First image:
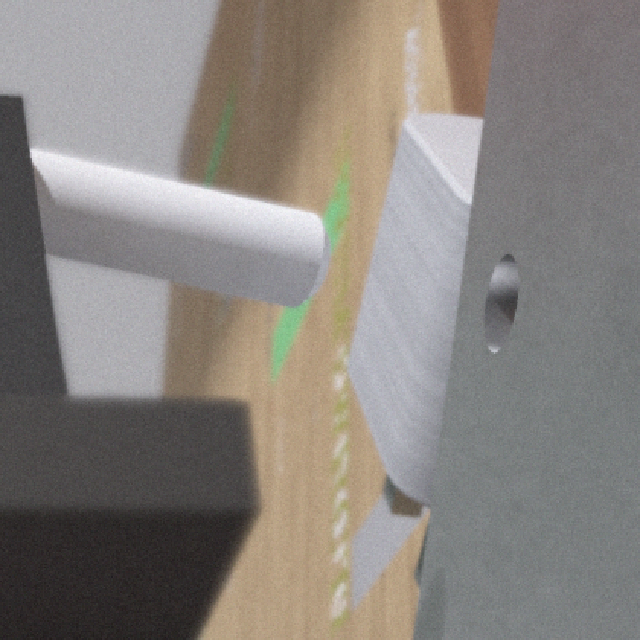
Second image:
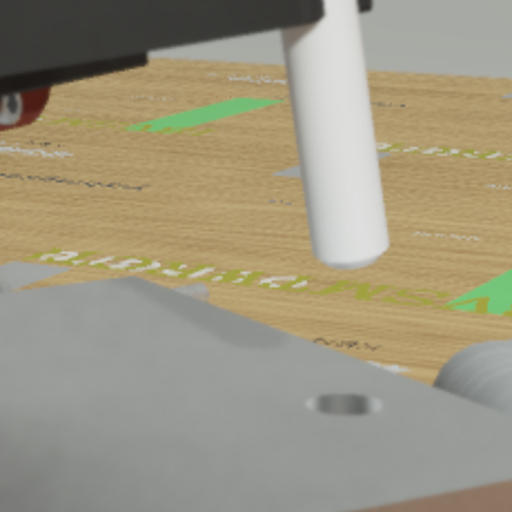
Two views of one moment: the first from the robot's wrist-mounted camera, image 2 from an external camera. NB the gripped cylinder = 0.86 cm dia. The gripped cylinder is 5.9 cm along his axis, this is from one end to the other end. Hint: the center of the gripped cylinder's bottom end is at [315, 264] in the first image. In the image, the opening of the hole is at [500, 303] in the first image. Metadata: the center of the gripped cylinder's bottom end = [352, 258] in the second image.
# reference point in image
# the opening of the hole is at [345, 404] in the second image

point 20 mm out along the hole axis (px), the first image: [278, 273]
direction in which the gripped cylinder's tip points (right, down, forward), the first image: [0.96, 0.19, 0.22]
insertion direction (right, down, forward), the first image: [0.99, 0.13, 0.01]
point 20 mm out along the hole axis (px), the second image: [345, 228]
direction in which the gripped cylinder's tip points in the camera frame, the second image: [0.16, 0.96, 0.24]
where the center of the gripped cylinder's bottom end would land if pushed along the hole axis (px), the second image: [351, 407]
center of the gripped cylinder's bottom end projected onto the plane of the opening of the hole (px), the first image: [502, 289]
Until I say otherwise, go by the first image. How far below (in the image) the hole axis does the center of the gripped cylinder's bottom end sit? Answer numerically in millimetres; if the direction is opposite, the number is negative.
-1.3
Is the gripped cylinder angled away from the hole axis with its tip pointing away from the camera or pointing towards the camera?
away
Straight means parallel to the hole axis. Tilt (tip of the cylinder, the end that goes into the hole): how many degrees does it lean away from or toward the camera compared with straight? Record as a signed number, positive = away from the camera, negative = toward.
11.6°
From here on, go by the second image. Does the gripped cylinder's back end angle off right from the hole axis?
no
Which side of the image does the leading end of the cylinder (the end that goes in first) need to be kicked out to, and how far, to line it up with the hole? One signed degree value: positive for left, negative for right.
7.5°
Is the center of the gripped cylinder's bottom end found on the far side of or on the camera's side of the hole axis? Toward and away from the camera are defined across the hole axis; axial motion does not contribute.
camera's side
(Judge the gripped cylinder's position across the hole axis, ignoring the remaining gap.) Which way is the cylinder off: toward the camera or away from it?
Toward the camera, 1.0 mm.
